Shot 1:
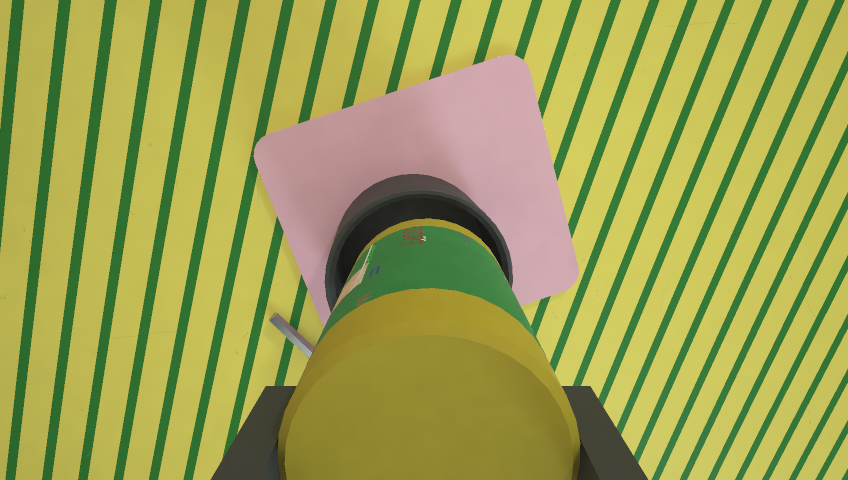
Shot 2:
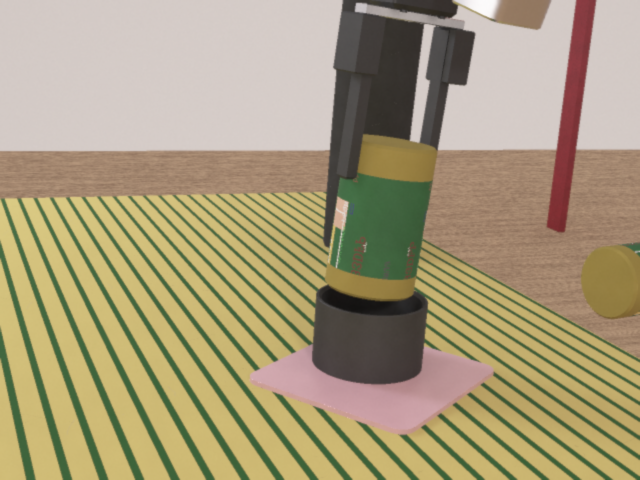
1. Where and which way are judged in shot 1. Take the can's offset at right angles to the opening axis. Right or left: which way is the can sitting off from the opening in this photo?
right

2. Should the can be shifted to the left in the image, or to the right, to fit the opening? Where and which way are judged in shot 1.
It should be shifted to the left.

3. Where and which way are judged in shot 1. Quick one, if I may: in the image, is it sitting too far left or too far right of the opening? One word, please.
right

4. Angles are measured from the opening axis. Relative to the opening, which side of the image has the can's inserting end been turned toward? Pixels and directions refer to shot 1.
Right

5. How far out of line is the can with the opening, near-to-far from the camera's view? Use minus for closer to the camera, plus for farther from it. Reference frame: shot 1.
+2.5 mm

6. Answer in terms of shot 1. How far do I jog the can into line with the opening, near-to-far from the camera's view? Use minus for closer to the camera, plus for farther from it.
-2.5 mm

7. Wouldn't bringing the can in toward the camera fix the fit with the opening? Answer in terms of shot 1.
Yes

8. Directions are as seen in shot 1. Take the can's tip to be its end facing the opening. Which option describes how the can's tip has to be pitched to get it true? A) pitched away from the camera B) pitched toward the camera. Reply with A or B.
B
